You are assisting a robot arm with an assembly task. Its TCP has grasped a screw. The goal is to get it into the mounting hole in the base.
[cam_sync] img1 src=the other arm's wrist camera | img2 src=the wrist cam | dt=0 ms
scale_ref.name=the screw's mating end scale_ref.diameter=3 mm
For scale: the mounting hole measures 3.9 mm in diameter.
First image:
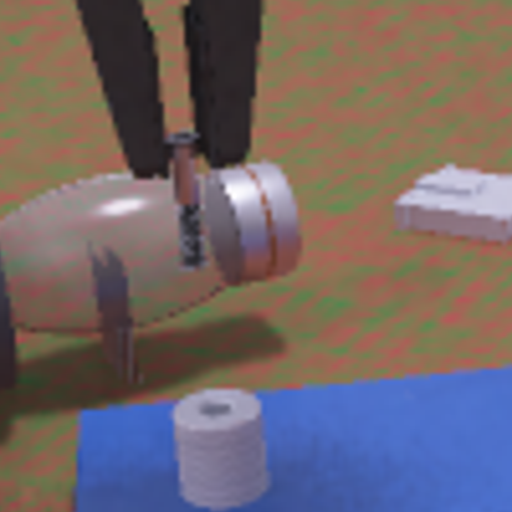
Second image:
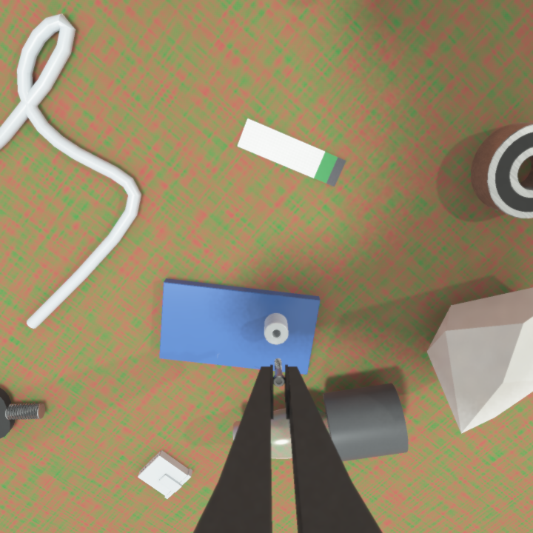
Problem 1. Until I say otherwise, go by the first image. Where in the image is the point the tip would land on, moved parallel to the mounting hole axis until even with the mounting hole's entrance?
(208, 393)

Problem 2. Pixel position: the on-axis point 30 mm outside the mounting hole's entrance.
(191, 173)

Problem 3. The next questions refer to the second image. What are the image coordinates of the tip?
(277, 361)

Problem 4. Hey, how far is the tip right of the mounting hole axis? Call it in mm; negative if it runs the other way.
0

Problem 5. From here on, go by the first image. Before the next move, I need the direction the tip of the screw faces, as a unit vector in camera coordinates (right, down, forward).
[0.07, 0.86, 0.50]

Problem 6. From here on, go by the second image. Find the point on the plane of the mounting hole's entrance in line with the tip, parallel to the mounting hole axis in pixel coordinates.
(277, 342)

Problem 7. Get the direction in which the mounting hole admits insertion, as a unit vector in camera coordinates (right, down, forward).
[0.00, -0.32, 0.95]

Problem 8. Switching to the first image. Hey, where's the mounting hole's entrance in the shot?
(216, 406)

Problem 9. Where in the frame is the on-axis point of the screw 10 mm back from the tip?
(186, 188)

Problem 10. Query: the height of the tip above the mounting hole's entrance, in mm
17

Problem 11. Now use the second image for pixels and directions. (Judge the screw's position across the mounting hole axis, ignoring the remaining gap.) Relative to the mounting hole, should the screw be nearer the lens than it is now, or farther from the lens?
Nearer

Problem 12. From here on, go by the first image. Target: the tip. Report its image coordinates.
(194, 266)

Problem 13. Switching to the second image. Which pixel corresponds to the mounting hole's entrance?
(276, 334)

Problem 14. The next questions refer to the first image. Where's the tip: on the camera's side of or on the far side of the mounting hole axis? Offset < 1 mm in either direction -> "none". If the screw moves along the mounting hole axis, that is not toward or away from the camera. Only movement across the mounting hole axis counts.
Far side
